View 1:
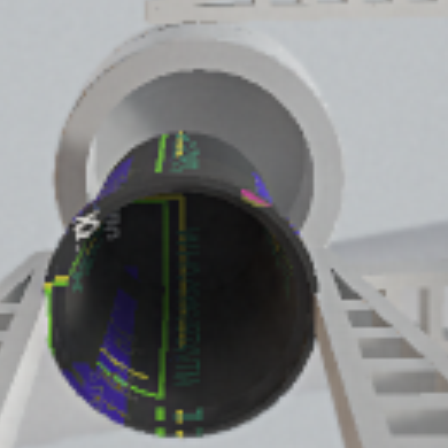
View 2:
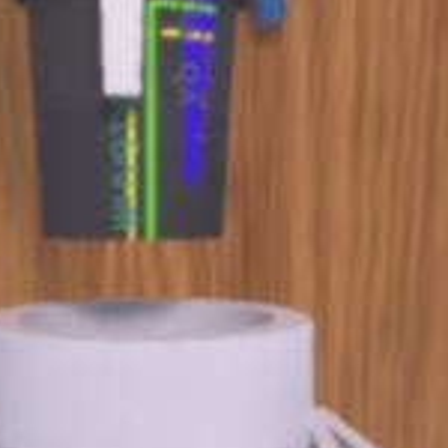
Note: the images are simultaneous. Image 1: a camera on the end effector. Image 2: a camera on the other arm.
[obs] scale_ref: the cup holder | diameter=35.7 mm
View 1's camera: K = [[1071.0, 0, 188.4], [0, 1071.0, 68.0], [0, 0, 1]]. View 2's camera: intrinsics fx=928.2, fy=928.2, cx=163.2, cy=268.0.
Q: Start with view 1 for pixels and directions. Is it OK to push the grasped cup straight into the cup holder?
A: Yes. It's lined up and straight, so push it straight in.
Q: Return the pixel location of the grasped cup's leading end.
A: (184, 216)
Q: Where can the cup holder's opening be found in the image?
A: (199, 181)
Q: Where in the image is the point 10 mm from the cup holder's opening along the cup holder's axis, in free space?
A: (200, 201)
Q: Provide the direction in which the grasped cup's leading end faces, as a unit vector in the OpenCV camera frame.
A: [0.01, -0.18, 0.98]
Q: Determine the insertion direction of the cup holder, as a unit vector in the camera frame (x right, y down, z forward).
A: [0.01, -0.18, 0.98]
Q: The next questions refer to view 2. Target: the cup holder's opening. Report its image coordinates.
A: (146, 316)
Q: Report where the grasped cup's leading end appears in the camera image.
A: (132, 236)
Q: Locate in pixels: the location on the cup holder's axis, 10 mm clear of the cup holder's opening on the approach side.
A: (146, 244)
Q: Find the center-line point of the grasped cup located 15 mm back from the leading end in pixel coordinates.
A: (132, 129)
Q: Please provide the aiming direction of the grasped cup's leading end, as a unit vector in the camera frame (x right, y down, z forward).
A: [0.00, 1.00, 0.08]
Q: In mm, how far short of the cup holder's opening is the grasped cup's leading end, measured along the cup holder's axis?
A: 11.0 mm
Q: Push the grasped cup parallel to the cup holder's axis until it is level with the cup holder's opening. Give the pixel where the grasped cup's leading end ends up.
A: (133, 313)
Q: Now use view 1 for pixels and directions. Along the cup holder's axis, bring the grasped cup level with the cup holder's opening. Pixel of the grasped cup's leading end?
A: (185, 193)
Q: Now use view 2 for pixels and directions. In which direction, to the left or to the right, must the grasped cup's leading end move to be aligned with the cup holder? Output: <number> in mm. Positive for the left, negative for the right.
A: -1.9
